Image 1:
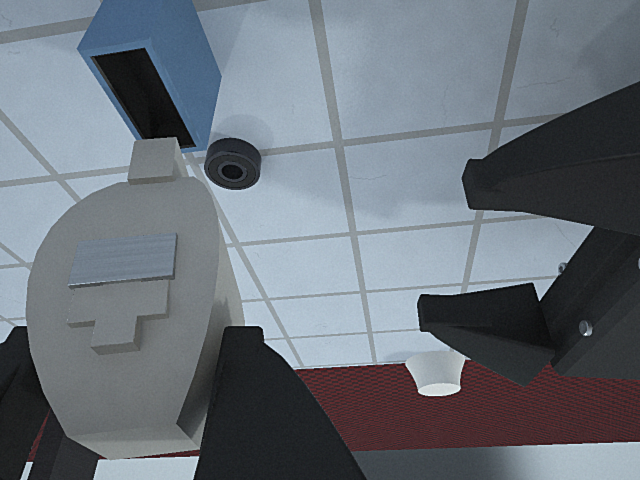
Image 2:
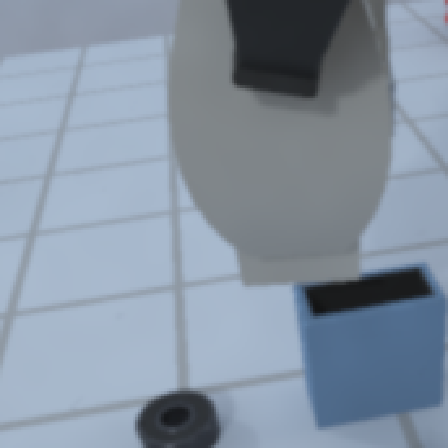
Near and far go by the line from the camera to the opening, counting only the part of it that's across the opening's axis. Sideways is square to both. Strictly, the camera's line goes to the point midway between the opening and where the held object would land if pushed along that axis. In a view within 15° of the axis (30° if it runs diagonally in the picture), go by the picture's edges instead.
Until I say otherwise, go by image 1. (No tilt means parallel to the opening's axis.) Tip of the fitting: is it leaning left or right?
Left.

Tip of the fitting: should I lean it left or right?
Right.

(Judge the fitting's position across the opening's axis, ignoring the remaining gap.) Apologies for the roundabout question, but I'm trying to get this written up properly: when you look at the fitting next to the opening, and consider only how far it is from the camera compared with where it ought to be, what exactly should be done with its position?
Move it closer to the camera

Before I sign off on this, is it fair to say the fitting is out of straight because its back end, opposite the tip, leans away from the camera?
No

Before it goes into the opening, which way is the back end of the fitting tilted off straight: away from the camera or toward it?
The back end is tilted 4° toward the camera.

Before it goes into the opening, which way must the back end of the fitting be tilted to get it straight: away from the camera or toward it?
The back end must be tilted 4° away from the camera.

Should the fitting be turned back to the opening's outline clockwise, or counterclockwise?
counterclockwise

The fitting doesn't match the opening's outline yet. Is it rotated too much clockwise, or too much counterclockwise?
It's rotated too much clockwise.

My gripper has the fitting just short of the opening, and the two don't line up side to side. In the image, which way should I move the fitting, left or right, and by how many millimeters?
Left, 9.5 mm

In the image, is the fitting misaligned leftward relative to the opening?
No
